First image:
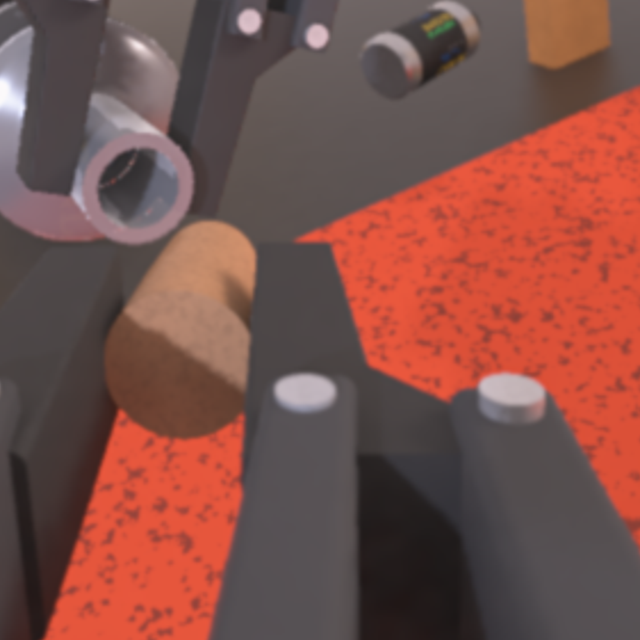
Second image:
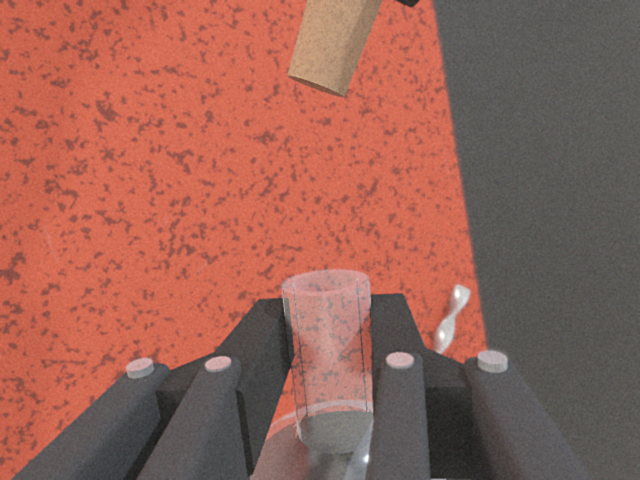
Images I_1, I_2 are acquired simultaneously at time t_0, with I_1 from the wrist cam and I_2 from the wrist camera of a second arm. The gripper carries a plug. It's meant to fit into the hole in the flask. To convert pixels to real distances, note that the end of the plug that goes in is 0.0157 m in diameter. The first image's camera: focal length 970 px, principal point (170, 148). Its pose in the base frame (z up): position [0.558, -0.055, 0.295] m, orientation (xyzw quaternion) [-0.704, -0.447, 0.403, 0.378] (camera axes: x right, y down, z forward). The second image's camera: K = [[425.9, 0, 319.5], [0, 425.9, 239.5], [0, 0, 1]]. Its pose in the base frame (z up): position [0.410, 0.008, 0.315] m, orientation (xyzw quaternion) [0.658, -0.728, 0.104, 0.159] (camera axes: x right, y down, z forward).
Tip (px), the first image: (210, 267)
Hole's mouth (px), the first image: (138, 188)
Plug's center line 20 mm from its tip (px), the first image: (197, 309)
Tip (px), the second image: (315, 86)
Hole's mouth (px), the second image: (325, 281)
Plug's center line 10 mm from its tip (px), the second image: (330, 42)
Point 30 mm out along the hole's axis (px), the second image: (314, 161)
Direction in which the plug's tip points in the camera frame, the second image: [-0.33, 0.91, 0.23]
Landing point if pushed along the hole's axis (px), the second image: (333, 281)
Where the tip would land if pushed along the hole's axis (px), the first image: (129, 183)

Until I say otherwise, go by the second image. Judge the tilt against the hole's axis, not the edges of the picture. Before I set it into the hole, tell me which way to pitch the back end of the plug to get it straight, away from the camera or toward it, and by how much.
Away from the camera by 3°

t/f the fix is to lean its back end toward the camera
false

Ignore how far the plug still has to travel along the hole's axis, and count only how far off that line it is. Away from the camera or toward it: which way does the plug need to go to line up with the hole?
away

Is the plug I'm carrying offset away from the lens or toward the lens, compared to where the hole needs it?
It's offset toward the lens.

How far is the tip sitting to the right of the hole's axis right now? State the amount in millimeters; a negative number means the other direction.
+2.0

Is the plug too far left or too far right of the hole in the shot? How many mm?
Right, 2.0 mm
